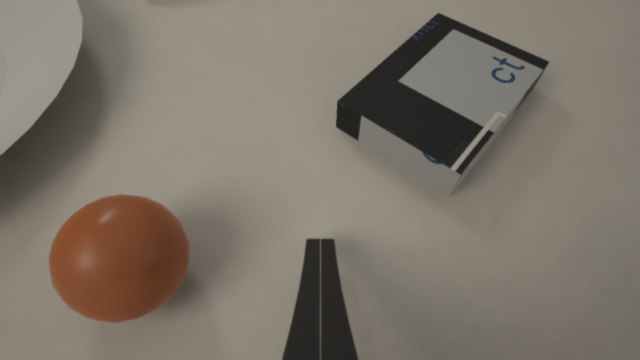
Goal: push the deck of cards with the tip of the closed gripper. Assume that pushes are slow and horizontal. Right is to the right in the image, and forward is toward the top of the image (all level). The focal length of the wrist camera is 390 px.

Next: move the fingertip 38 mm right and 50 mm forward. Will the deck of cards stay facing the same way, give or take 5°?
Yes.

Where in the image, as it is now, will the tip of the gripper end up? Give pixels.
(408, 136)

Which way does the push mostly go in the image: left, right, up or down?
up
